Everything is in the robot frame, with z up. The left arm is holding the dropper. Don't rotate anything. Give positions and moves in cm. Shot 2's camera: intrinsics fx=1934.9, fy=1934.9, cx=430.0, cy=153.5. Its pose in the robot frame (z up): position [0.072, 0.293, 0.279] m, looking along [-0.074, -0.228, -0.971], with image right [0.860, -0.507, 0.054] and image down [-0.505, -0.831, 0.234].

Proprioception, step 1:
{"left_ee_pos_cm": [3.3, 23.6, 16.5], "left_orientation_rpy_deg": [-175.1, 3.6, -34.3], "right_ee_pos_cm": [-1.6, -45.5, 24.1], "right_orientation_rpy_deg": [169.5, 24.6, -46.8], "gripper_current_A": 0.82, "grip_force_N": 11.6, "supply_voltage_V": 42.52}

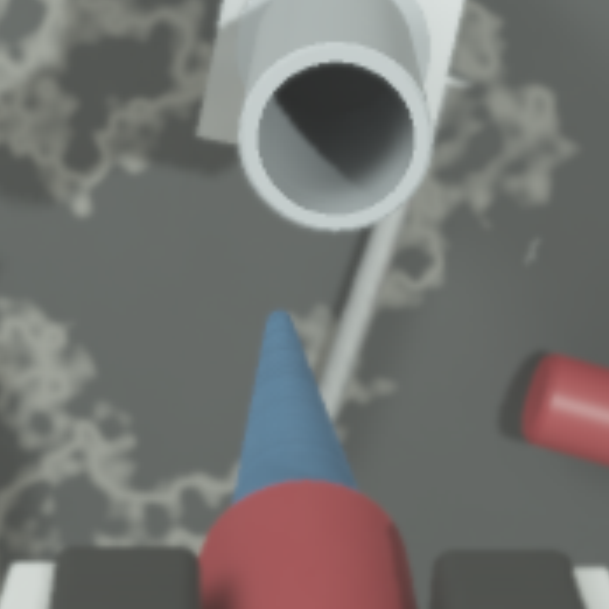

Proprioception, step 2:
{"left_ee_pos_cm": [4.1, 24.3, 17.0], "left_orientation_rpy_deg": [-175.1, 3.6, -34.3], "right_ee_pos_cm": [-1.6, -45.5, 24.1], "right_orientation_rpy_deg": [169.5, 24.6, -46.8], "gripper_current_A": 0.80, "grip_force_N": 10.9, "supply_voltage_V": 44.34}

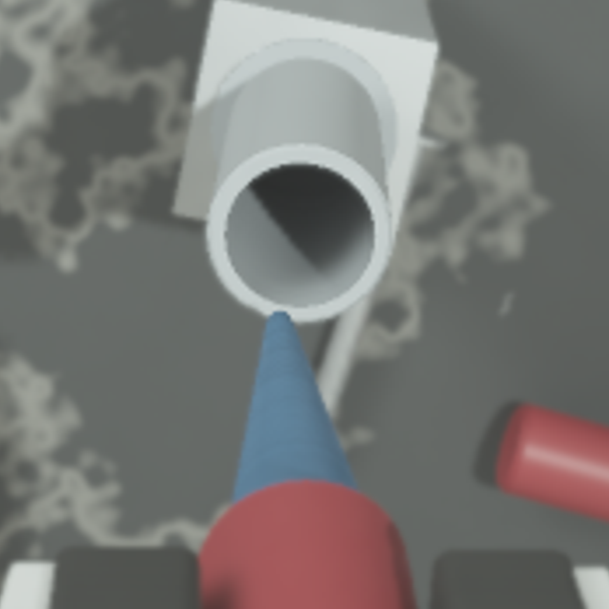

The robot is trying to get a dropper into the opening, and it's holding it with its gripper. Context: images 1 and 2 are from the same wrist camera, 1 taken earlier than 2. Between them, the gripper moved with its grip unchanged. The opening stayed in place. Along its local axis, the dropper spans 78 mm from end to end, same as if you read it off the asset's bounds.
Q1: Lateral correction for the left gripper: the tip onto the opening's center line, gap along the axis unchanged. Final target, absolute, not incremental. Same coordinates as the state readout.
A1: [4.5, 24.7, 17.0]
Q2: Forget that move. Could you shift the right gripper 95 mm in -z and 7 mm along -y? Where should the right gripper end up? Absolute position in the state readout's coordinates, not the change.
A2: [-1.6, -46.2, 14.6]
